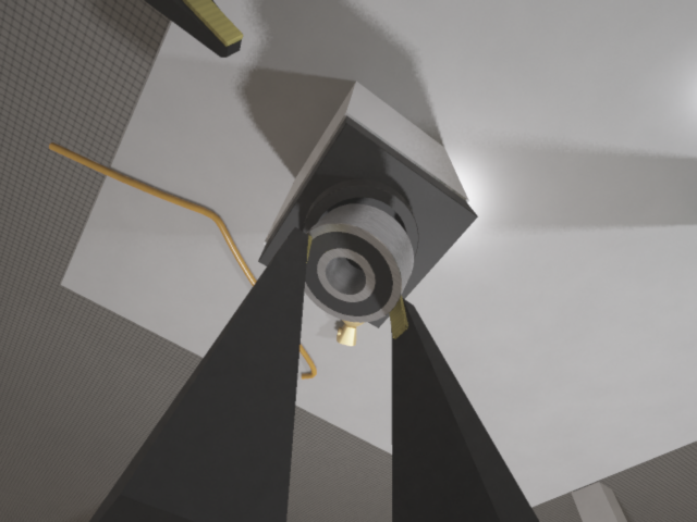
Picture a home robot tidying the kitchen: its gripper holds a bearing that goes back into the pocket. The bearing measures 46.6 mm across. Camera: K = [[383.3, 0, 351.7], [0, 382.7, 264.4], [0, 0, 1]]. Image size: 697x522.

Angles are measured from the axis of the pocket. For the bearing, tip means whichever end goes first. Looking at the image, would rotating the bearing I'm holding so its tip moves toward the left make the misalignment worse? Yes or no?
No
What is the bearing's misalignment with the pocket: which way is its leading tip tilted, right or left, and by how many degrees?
Right, 21 degrees
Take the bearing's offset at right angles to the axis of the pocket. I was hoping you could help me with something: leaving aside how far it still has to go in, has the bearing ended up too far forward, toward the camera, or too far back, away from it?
forward
